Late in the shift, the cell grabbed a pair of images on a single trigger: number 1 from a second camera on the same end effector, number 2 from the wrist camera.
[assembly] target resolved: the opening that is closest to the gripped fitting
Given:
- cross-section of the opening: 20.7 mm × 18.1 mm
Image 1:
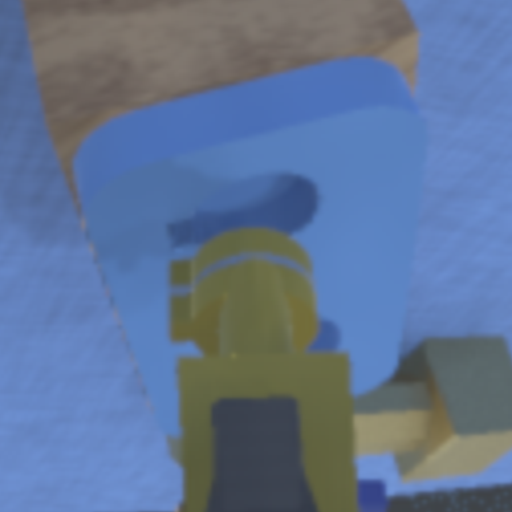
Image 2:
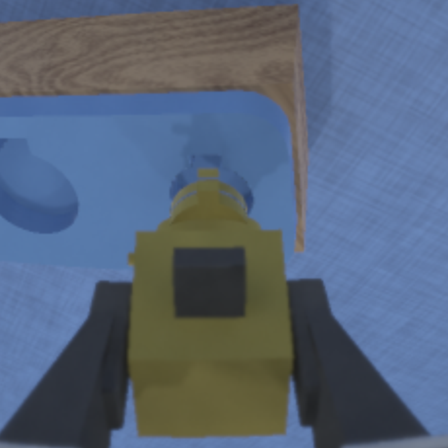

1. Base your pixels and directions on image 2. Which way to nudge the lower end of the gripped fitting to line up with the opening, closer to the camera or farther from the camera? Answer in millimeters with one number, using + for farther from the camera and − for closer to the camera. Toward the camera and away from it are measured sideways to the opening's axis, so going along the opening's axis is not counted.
3.0
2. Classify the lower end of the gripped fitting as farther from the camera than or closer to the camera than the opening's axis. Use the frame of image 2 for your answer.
Closer
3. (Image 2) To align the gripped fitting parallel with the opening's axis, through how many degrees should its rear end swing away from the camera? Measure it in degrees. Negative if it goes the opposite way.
14
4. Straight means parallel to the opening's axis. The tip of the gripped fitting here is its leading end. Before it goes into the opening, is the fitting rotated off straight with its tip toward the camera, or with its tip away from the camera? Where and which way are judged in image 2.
It's rotated with its tip away from the camera.
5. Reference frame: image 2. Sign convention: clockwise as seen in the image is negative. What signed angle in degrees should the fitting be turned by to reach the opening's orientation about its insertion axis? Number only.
6
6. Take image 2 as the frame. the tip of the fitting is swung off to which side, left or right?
left
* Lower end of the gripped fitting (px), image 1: [250, 266]
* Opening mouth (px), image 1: [255, 216]
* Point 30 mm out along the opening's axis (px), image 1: [319, 418]
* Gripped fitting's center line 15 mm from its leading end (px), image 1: [256, 362]
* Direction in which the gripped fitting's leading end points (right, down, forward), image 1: [0.03, -0.74, 0.67]
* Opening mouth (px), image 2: [211, 198]
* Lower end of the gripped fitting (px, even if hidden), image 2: [208, 212]
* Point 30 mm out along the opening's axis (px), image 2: [187, 302]
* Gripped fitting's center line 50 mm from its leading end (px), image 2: [211, 385]
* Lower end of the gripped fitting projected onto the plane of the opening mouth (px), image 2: [214, 188]
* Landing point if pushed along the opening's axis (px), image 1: [235, 217]
